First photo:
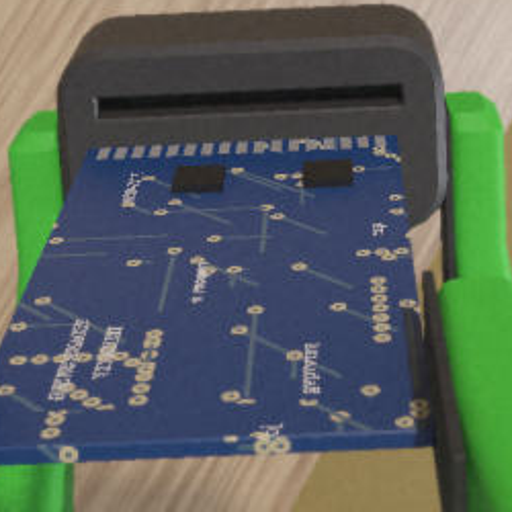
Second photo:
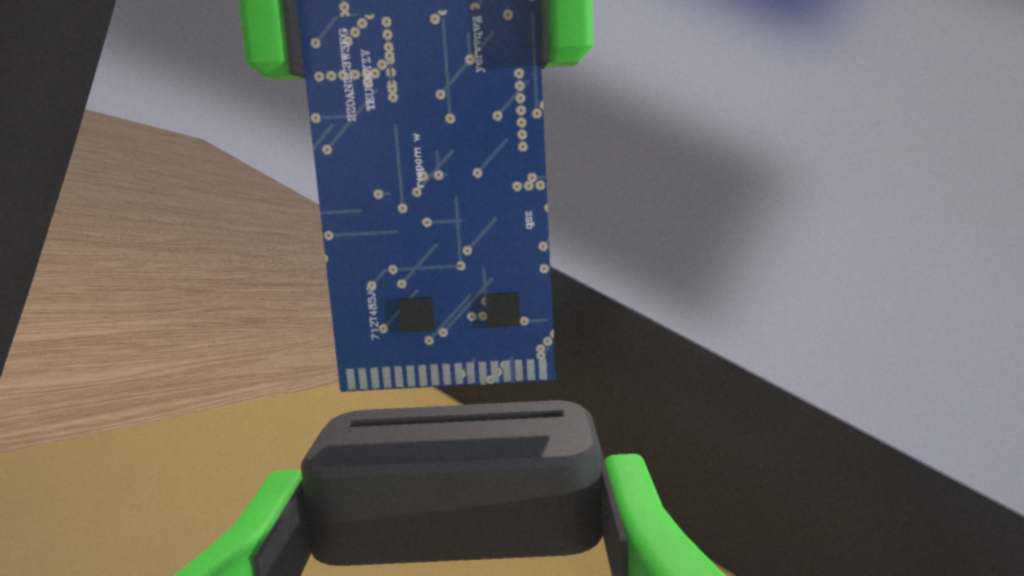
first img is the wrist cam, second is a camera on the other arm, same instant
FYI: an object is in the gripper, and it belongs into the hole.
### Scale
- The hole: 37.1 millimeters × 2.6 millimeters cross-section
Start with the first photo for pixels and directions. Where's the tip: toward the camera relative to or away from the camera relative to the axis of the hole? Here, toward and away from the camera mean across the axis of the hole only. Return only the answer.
Away

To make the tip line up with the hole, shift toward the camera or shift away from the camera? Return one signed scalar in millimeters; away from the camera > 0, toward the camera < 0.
-3.1

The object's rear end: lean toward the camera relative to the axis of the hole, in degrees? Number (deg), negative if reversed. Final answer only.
-0.1
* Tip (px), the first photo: (243, 147)
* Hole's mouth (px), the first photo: (249, 102)
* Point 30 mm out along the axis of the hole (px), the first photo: (235, 197)
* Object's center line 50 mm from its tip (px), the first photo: (209, 356)
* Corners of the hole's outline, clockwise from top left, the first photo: (96, 99), (401, 85), (402, 106), (97, 120)
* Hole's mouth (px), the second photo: (455, 418)
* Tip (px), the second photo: (448, 385)
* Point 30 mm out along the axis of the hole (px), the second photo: (443, 248)
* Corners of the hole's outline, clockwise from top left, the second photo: (351, 420), (561, 410), (562, 416), (347, 426)
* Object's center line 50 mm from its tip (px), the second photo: (423, 76)
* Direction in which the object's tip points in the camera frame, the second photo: [0.06, 0.98, 0.21]
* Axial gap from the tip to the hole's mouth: 7.2 mm
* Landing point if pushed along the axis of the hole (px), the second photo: (451, 425)
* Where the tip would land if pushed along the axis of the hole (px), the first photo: (246, 126)

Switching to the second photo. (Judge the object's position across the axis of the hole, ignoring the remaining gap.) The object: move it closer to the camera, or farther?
Farther

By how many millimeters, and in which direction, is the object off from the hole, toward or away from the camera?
2.9 mm toward the camera

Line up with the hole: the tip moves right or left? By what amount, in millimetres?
Right, 0.9 mm

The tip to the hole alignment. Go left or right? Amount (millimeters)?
Right, 0.9 mm
